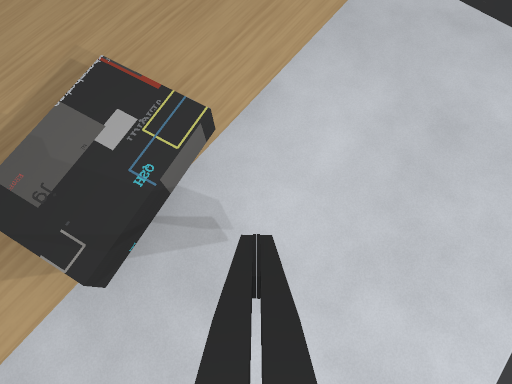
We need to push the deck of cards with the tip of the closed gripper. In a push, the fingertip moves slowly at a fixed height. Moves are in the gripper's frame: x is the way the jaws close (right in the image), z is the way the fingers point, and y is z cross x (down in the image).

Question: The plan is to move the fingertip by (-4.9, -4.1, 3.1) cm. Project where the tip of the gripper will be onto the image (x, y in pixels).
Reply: (155, 137)

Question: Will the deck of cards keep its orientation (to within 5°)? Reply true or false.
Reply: false
